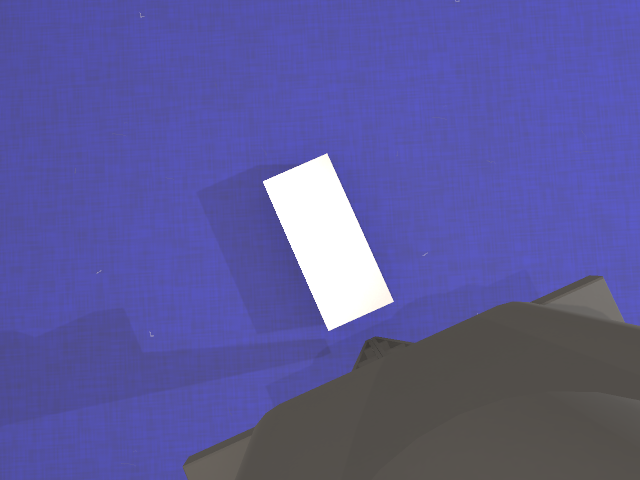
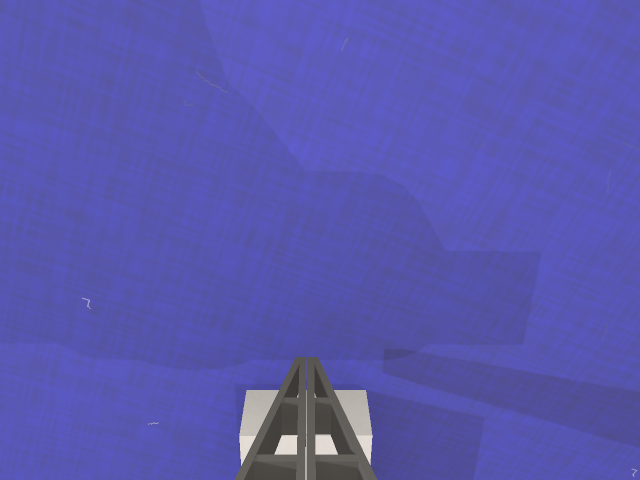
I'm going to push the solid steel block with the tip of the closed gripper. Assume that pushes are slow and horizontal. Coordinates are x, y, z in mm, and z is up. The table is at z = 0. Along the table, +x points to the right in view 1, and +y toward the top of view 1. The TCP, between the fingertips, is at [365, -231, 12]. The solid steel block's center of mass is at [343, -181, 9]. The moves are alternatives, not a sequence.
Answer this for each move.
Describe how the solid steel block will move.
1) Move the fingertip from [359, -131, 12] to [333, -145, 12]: It slides, and turns counterclockwise by about 15° (seen from above).
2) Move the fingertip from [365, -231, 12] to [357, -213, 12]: It slides along with almost no turn.
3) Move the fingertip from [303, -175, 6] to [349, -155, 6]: It slides, and turns clockwise by about 45° (seen from above).
